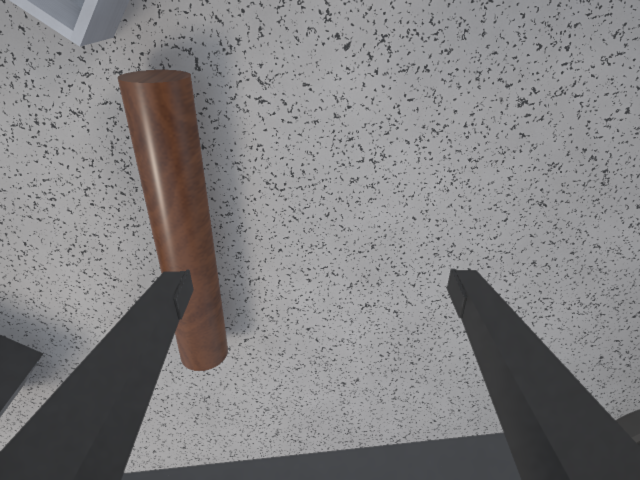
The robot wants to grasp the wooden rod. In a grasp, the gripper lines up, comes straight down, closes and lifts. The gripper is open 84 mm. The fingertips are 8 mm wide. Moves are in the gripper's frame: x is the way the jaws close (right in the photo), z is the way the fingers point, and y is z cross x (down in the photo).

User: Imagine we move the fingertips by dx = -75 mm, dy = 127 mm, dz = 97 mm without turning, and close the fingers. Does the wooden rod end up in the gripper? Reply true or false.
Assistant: true

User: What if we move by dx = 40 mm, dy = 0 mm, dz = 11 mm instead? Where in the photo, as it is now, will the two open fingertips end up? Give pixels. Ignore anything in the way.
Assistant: (314, 260) and (555, 259)

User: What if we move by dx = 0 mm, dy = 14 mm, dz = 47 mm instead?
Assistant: (224, 241) and (415, 240)
